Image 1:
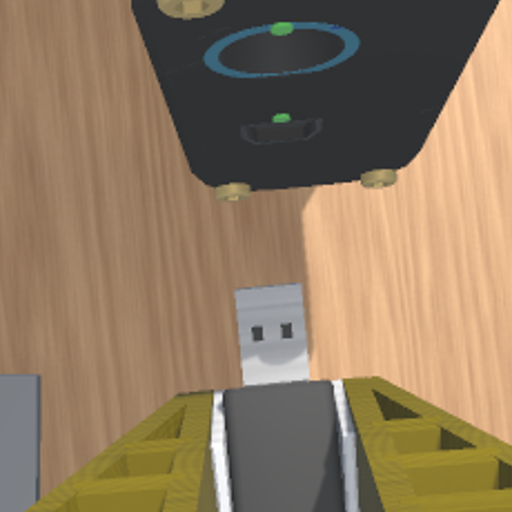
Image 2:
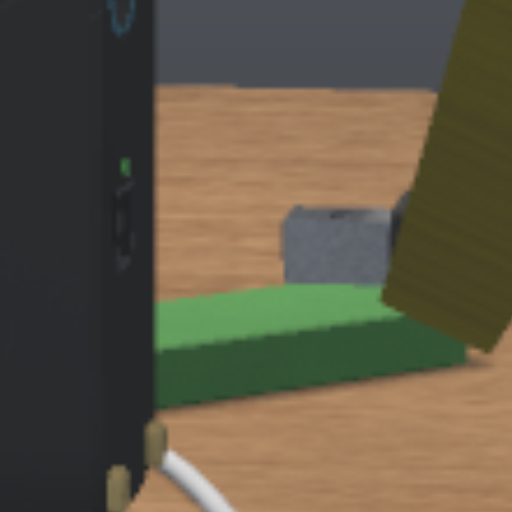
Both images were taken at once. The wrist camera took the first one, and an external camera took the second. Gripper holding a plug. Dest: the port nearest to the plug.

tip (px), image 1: (268, 288)
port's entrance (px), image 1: (281, 132)
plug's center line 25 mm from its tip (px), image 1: (287, 490)
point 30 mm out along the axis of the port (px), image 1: (302, 375)
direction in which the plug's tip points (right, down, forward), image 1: [-0.09, -1.00, 0.01]
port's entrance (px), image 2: (123, 226)
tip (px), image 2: (287, 245)
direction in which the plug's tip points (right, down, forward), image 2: [-0.98, -0.03, 0.20]
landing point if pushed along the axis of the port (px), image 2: (118, 239)
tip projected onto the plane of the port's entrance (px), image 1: (255, 136)

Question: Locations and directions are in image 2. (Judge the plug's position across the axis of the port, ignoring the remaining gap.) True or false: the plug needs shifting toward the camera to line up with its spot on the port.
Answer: False

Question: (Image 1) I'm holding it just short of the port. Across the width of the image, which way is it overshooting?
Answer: To the left.

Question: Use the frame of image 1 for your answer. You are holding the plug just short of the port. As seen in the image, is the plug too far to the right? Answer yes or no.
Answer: No
